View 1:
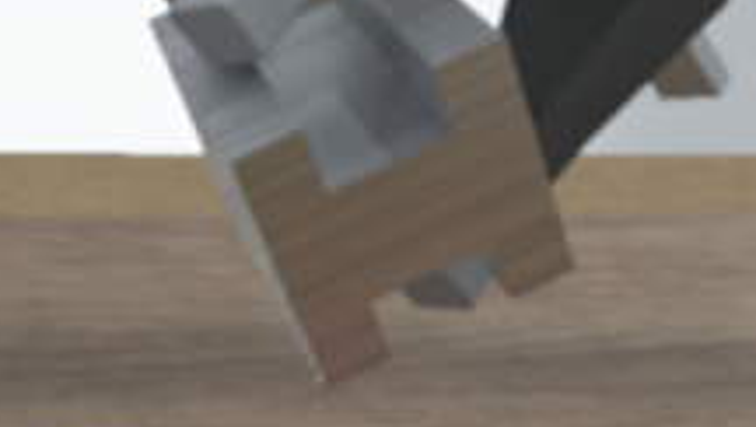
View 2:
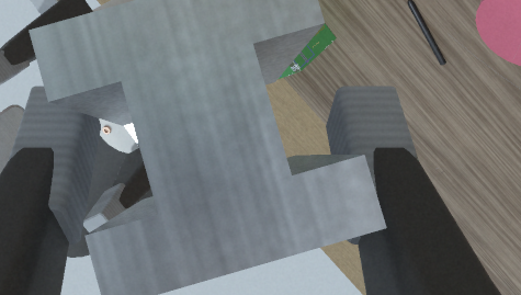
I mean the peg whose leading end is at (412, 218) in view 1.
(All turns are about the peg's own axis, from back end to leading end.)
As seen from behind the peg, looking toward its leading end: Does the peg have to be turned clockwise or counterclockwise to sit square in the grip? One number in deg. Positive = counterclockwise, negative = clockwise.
-16

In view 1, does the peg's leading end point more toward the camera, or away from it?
toward

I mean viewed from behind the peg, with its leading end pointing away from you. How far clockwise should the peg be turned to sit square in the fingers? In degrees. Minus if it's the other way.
16

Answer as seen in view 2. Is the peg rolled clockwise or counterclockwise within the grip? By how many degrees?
16° counterclockwise

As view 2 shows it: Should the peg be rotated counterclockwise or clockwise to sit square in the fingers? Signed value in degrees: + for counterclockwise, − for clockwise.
-16
